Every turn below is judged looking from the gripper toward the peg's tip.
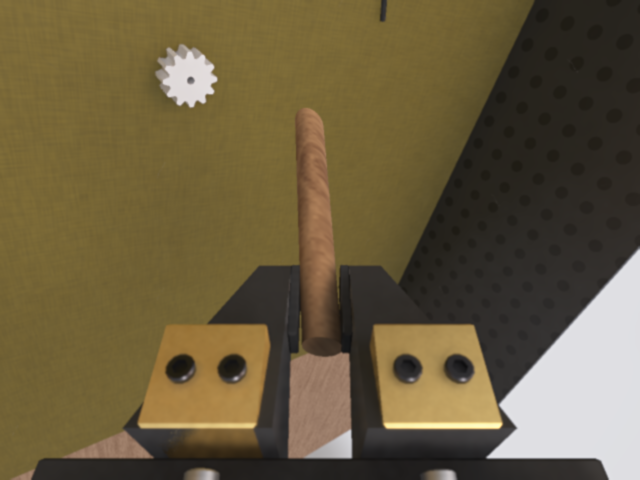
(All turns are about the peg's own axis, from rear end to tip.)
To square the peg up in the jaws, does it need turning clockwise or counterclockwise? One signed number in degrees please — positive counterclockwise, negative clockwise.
-17
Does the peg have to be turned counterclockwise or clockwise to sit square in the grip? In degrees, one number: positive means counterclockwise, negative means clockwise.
-17
